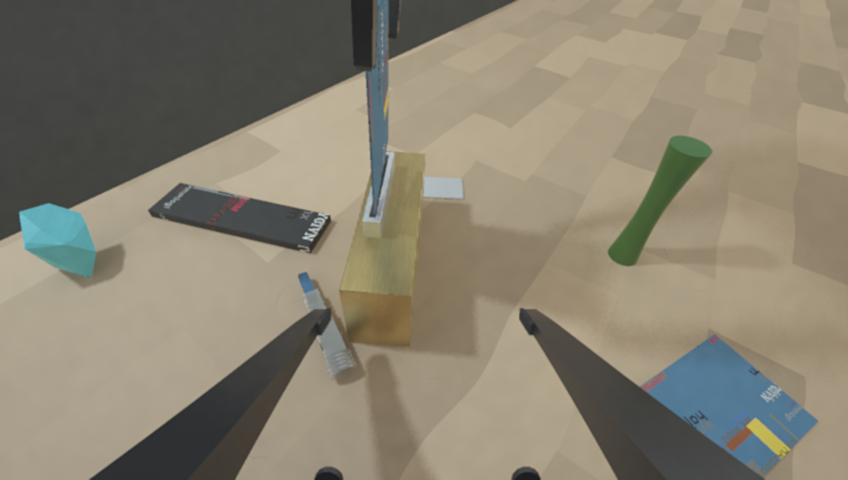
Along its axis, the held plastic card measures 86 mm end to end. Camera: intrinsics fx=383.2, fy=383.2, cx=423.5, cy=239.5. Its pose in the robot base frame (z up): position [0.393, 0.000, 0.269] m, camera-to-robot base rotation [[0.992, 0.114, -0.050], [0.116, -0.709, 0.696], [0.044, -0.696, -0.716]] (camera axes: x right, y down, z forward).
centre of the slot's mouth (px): (380,182)
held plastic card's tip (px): (381,174)
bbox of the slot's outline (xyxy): [368, 153, 389, 217]
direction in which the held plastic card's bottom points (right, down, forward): [-0.08, 0.54, 0.84]
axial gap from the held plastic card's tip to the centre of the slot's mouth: 5.4 mm
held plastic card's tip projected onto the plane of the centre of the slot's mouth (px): (381,182)
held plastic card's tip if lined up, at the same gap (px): (379,174)
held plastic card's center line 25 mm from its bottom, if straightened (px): (379,133)
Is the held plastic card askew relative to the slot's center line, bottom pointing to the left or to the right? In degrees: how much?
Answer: 1 degree left
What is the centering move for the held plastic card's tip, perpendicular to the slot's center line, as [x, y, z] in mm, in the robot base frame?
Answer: [-0.9, -0.1, 0.0]
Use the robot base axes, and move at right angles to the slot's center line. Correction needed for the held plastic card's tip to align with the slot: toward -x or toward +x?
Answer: -x
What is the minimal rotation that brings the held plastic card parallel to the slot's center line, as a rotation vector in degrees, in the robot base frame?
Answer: [-11, -3, 0]
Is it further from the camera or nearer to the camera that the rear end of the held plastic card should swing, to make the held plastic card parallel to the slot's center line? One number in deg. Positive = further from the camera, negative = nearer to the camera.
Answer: 12
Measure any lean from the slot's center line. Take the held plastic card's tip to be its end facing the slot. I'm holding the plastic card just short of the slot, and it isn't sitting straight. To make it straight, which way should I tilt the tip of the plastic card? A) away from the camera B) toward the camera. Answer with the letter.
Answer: B
